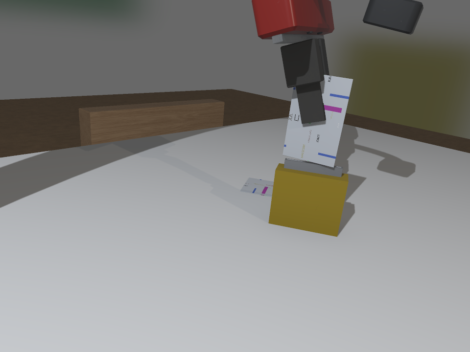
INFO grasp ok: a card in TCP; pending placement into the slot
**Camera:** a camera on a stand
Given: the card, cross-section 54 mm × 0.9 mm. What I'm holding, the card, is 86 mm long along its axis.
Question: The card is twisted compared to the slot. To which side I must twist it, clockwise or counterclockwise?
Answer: Counterclockwise
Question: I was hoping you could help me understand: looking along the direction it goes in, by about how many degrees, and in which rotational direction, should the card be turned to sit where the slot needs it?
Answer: 11.4° counterclockwise
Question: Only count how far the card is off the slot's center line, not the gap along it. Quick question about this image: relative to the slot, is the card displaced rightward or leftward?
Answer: It's displaced leftward.
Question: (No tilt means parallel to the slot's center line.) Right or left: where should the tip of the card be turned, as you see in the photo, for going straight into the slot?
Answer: right
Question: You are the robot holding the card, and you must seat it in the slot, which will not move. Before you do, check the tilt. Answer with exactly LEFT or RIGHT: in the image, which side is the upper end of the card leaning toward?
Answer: RIGHT
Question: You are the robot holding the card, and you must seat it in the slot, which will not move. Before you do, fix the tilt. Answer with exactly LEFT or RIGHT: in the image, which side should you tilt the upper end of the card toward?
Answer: LEFT
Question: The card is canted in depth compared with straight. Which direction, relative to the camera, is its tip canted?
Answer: Away from the camera
